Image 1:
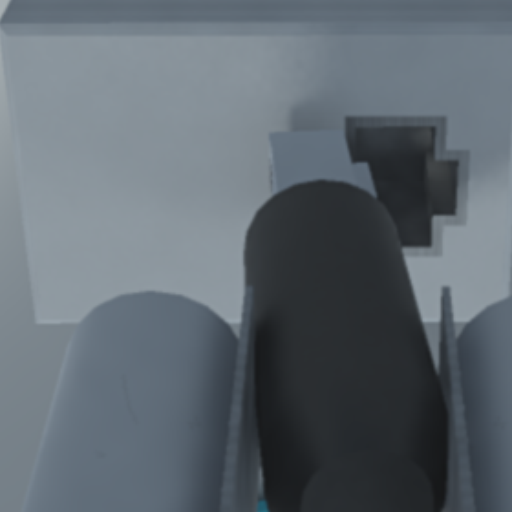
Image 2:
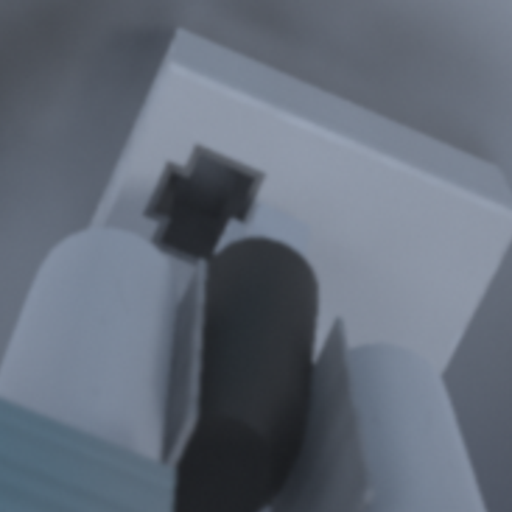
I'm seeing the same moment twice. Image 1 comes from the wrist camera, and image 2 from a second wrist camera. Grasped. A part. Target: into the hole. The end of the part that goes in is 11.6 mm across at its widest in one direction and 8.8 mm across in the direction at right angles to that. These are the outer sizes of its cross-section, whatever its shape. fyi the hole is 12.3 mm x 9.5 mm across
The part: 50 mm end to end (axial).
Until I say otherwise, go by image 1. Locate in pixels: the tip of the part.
[306, 189]
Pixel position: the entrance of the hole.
[394, 188]
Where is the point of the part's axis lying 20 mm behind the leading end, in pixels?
[326, 294]
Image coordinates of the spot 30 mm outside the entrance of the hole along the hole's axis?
[407, 354]
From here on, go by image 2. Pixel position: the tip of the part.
[264, 254]
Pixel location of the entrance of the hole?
[207, 210]
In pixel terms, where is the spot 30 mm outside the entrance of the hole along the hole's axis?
[195, 320]
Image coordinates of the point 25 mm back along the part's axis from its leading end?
[244, 344]
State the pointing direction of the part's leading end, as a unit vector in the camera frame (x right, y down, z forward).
[0.10, -0.17, 0.98]
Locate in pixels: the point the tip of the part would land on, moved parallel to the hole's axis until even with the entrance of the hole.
[264, 245]
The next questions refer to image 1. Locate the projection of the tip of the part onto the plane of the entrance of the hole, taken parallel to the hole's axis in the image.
[307, 176]
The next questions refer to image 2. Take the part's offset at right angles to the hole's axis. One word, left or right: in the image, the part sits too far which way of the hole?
right
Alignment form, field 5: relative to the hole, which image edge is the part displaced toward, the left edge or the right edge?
Right edge
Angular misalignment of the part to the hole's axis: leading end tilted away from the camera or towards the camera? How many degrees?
1.8° away
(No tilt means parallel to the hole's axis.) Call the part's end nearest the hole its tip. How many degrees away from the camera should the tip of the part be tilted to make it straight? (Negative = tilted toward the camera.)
-1.8°
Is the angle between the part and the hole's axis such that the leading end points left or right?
Right
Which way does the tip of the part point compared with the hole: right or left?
Right
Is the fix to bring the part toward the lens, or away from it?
Toward the lens, 4.2 mm.
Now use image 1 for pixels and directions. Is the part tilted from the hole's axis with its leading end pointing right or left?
Left
